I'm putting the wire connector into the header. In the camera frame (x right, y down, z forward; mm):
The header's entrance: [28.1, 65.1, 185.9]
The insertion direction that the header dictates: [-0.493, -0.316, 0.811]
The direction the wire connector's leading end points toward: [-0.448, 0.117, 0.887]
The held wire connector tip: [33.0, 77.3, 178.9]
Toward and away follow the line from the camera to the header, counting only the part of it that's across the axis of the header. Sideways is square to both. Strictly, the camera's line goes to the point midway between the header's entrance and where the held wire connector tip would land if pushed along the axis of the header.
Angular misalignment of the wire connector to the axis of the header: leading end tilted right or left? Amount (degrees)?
15 deg left
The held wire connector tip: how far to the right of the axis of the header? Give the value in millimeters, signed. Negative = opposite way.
-6.2
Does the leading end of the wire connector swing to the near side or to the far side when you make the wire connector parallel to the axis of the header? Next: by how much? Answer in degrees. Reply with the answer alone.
21 deg to the near side
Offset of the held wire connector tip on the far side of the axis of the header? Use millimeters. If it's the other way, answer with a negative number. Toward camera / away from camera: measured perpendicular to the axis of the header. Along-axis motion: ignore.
6.4
